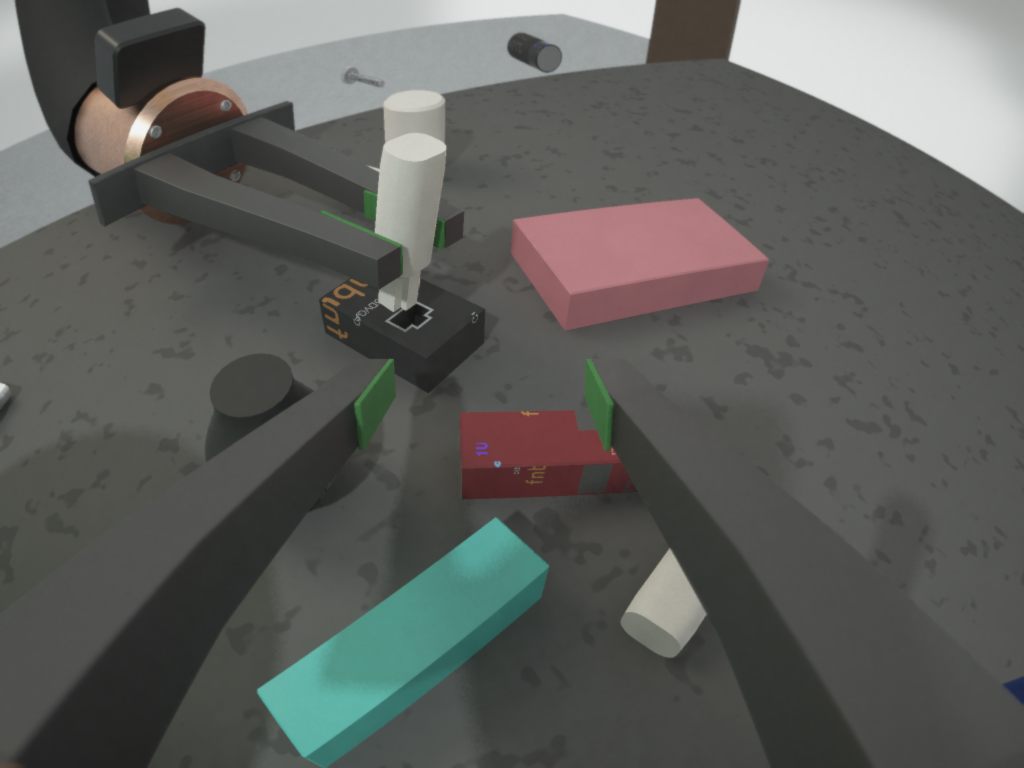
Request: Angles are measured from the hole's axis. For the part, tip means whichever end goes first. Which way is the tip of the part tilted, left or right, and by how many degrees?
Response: Left, 7.5 degrees
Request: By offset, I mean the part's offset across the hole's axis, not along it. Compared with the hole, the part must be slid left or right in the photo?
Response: Right
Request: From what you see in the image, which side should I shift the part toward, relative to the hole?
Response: The right
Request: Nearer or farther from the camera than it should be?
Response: farther
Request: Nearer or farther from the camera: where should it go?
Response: nearer
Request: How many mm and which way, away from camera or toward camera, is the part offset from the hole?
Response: 2.1 mm away from the camera.
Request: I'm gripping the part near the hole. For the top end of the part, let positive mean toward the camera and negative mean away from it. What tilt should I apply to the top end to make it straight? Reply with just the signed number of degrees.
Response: -5.1
